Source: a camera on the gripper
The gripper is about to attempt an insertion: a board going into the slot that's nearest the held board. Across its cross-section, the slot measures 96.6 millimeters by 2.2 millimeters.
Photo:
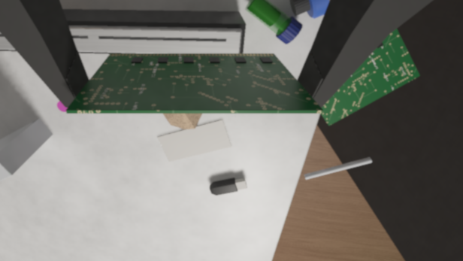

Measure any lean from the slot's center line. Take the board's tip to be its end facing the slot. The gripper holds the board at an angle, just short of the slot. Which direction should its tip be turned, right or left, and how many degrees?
Right, 5 degrees

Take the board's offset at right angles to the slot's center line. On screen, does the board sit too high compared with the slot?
Yes

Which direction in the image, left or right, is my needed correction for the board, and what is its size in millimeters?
Left, 27 mm

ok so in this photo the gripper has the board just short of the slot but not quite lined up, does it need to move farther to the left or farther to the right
farther to the left

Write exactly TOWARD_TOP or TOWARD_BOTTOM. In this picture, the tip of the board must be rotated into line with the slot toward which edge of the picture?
TOWARD_BOTTOM
